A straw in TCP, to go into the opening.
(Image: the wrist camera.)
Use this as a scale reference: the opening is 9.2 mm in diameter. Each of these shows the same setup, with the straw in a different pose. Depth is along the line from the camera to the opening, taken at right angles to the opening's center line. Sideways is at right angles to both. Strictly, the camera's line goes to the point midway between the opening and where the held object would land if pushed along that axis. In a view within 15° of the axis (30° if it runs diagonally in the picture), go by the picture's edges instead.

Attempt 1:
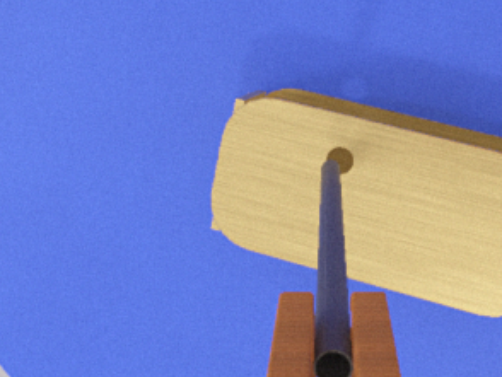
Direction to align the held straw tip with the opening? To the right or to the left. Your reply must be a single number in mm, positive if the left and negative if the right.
-0.8
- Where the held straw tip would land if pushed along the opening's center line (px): (337, 162)

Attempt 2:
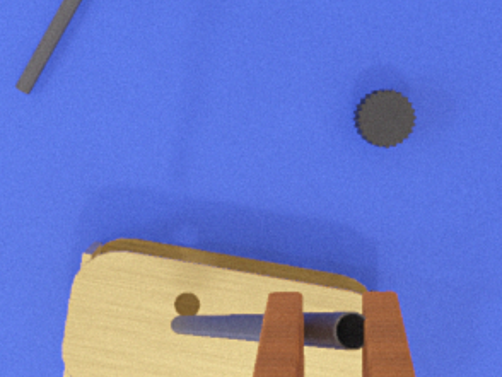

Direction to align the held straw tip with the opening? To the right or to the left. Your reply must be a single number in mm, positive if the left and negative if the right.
-0.9

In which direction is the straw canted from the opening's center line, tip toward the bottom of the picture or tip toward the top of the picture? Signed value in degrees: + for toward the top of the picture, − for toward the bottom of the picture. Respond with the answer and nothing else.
-13.3
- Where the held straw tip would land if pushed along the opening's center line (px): (184, 303)

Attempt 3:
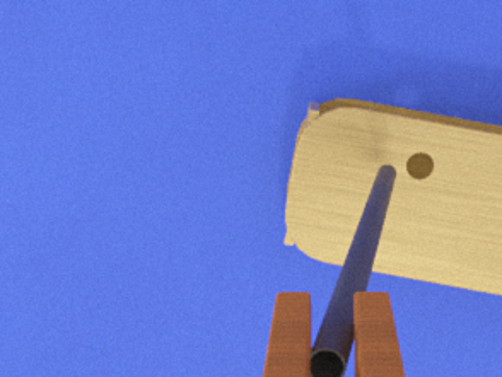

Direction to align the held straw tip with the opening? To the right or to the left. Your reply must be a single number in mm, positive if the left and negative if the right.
-12.2

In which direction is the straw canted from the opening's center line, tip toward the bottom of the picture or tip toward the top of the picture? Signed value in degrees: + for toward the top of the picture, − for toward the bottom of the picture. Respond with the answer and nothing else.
0.4
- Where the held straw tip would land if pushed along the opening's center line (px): (382, 165)

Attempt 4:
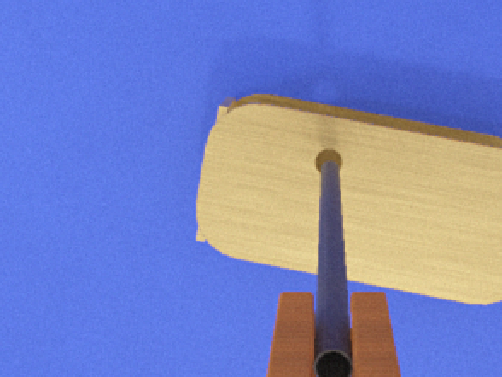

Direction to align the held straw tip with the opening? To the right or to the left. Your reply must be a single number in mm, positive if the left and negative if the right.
0.4

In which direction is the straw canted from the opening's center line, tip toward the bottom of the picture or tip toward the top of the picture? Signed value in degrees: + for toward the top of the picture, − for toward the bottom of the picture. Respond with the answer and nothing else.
-0.1
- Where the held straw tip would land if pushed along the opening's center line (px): (330, 163)

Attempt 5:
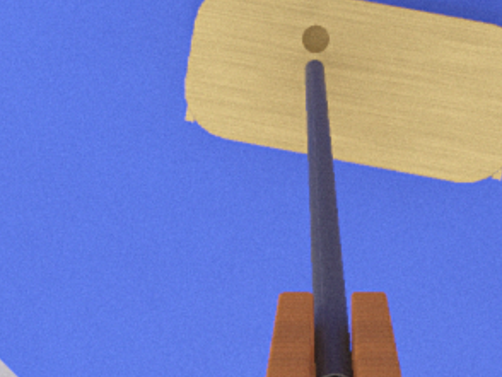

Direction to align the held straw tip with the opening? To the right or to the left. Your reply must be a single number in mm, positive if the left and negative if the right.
0.2

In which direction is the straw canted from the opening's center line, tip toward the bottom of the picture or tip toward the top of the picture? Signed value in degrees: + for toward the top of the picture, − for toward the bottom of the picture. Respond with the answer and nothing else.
13.2
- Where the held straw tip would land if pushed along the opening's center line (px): (315, 62)

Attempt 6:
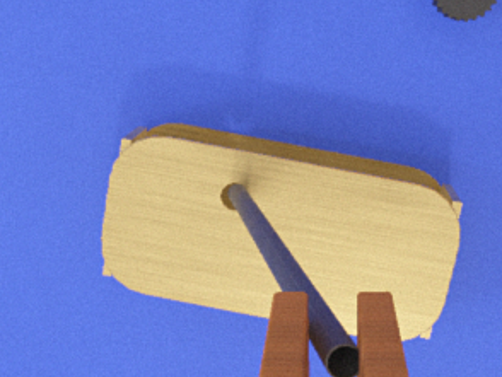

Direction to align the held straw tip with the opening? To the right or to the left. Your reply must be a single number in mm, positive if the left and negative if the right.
0.9

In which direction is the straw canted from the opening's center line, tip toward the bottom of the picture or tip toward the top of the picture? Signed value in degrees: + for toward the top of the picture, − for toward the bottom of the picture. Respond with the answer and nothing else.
-3.0
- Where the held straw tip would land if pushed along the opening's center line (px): (237, 192)

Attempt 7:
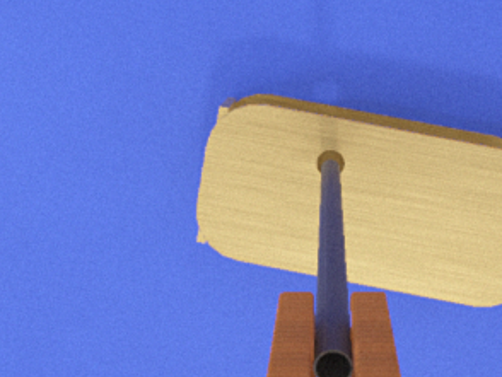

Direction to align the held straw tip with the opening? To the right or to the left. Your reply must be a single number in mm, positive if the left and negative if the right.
0.0

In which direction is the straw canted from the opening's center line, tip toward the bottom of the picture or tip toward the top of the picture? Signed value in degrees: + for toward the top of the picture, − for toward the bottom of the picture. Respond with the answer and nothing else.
0.0
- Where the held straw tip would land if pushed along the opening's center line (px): (330, 163)

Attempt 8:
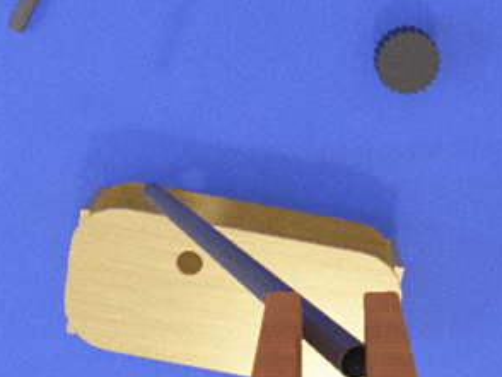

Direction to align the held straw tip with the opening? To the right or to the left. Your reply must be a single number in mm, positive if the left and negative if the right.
-20.1

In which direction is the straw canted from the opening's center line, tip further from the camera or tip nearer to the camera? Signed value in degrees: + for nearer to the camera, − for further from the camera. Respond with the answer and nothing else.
-15.2
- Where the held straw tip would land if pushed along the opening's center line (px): (159, 178)
